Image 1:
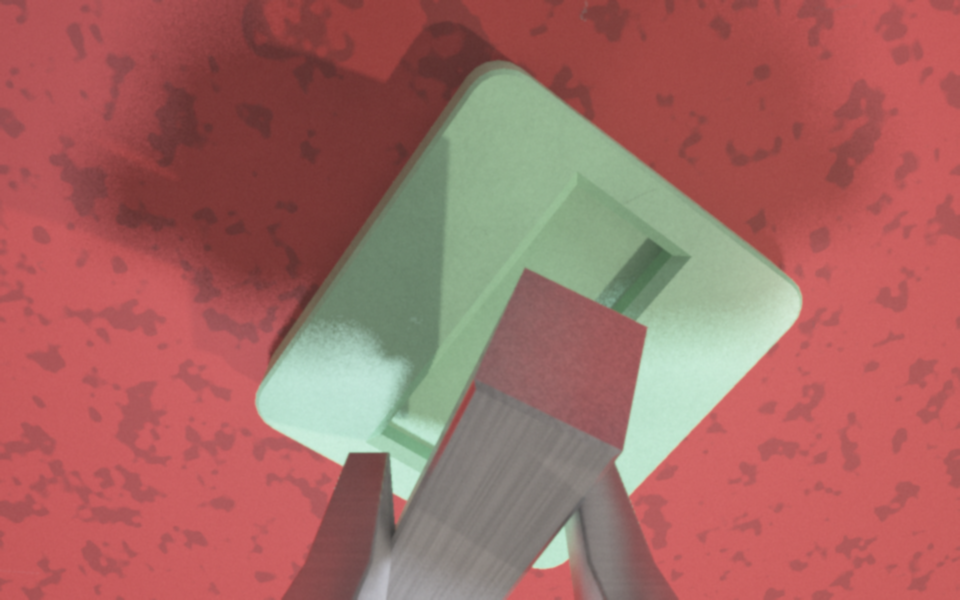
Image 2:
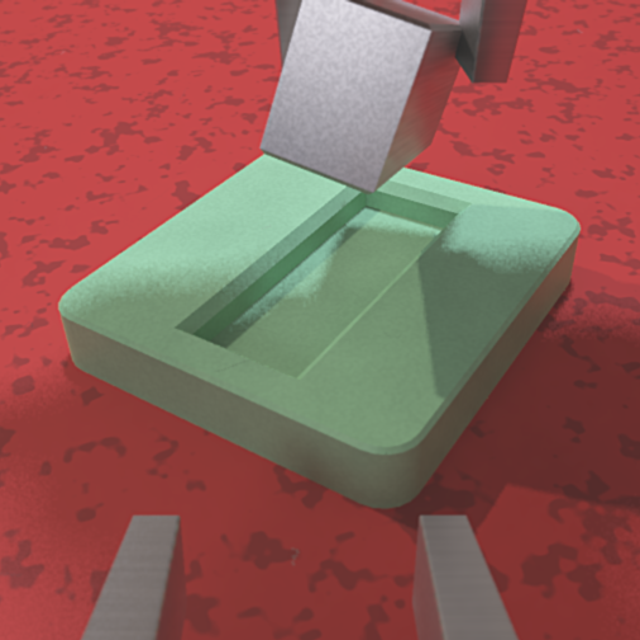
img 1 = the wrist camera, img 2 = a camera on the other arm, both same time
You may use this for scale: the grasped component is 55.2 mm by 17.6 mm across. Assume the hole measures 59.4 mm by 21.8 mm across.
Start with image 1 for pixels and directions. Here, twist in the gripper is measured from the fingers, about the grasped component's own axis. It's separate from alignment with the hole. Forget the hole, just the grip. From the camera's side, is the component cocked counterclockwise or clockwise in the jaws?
clockwise
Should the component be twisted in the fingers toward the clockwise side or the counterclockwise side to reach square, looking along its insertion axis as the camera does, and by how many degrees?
the counterclockwise side, 20.1 degrees
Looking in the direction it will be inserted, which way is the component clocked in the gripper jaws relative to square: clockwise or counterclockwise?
Clockwise
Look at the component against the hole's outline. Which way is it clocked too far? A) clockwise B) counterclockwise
B
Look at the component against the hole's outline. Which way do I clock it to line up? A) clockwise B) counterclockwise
A
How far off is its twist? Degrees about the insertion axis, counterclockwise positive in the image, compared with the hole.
+14.6
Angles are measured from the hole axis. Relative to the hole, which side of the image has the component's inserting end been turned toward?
Right
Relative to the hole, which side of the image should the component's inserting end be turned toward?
Left
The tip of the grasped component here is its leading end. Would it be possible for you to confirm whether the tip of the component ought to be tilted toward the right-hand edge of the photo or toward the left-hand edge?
It ought to be tilted toward the left-hand edge.
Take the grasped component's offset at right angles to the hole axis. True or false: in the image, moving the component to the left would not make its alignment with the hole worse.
False
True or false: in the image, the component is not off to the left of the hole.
False
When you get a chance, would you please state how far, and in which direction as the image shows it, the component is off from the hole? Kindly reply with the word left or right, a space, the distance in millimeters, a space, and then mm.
left 4 mm
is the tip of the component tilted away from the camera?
no
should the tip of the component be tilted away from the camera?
yes
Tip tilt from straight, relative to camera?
8.7° toward the camera.
